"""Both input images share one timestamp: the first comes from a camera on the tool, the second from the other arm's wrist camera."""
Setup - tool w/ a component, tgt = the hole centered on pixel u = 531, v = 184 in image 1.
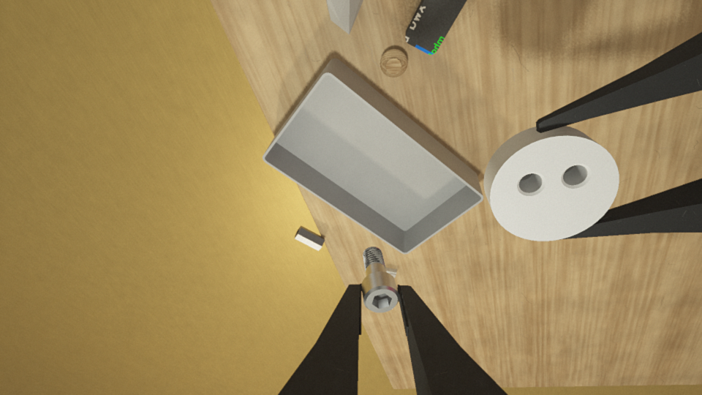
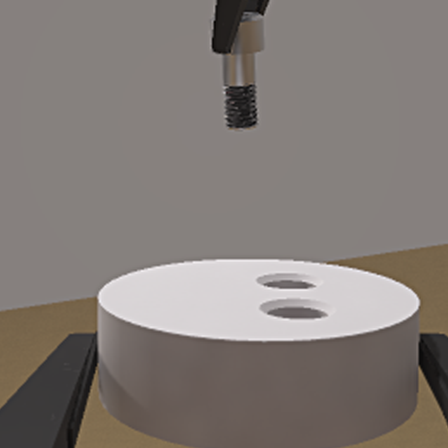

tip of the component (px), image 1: [372, 253]
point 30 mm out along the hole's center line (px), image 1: [552, 215]
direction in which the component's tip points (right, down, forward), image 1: [-0.07, -0.48, 0.88]
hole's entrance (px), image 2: [289, 280]
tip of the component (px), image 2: [241, 126]
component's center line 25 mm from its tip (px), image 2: [237, 42]
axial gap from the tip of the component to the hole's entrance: 26.1 mm
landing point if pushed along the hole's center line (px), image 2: [241, 214]
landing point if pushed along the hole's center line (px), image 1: [376, 225]
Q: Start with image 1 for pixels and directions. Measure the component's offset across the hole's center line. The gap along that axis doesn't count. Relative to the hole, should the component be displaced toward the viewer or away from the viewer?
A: Toward the viewer
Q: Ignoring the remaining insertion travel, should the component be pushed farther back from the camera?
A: No.
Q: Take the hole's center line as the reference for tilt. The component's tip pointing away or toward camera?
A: toward
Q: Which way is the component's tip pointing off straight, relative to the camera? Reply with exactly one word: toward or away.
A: toward
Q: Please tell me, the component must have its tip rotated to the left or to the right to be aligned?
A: To the right.
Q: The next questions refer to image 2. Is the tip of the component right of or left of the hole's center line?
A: left
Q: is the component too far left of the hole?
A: yes
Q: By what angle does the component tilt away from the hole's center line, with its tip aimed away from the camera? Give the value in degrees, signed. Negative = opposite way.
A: 12
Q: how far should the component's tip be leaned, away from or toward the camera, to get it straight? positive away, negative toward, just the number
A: -12°
